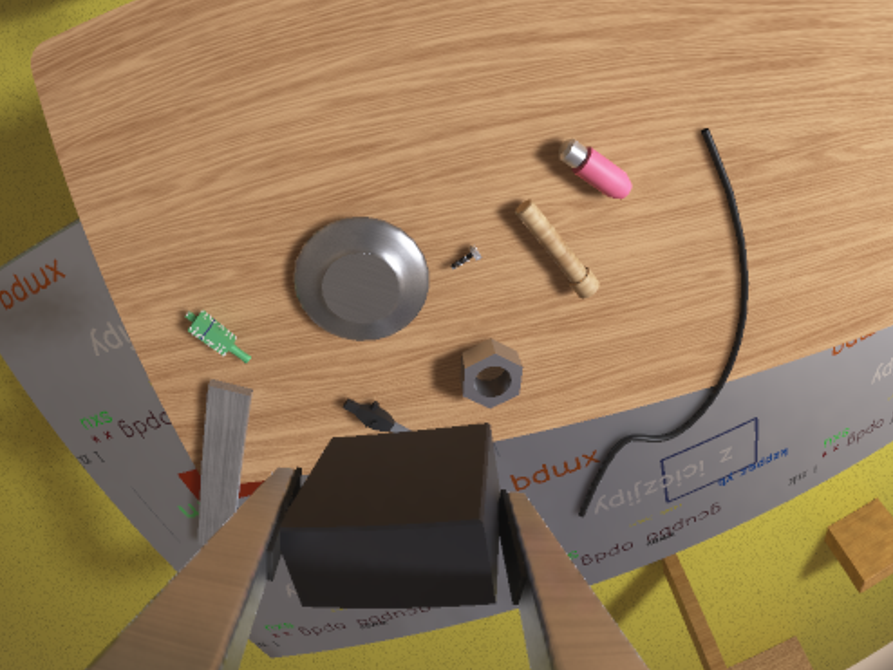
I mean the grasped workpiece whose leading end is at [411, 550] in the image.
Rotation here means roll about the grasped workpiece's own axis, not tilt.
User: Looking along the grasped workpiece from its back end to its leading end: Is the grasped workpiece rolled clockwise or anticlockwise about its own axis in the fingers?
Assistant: clockwise
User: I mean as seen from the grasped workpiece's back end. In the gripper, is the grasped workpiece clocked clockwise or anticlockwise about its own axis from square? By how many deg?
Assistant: clockwise, 8.6 degrees
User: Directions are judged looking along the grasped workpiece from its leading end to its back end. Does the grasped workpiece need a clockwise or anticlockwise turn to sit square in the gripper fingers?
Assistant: clockwise
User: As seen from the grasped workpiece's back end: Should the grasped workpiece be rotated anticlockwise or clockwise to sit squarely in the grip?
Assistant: anticlockwise
